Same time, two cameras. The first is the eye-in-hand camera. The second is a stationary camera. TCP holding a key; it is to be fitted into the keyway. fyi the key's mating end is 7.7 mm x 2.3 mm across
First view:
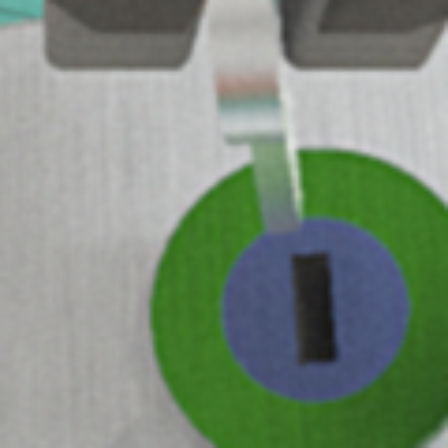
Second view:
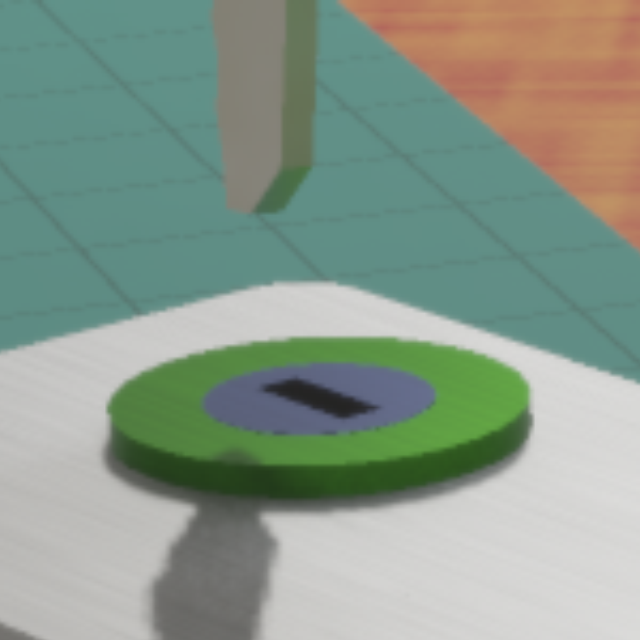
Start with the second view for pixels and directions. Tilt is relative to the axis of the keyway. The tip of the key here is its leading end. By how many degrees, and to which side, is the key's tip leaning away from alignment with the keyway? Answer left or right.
4 degrees, left

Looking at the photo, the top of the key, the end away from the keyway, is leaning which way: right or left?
right

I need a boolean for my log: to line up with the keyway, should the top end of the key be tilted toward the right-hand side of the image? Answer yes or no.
no

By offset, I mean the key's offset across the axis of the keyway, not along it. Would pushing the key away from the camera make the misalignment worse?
Yes

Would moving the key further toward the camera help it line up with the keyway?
Yes

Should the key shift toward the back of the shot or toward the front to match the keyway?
Toward the front

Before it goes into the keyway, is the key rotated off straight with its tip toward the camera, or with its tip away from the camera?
It's rotated with its tip toward the camera.

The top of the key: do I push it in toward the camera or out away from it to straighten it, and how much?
In toward the camera, 7 degrees

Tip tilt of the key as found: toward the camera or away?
As found, the tip is tilted 7° toward the camera.

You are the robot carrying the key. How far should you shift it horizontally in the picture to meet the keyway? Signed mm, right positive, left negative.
+3.3 mm
